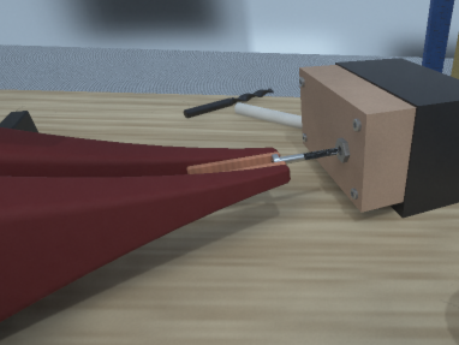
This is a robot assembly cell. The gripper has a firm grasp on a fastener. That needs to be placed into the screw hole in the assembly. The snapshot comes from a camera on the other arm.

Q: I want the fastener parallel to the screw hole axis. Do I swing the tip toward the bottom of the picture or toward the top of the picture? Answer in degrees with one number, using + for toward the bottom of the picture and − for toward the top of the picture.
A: 0
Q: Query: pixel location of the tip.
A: (337, 151)
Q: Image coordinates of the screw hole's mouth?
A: (339, 150)
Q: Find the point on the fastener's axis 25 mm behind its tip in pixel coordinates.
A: (273, 162)
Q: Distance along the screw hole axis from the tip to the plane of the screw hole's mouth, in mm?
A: 1 mm
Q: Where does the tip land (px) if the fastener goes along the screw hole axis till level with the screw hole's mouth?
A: (339, 150)
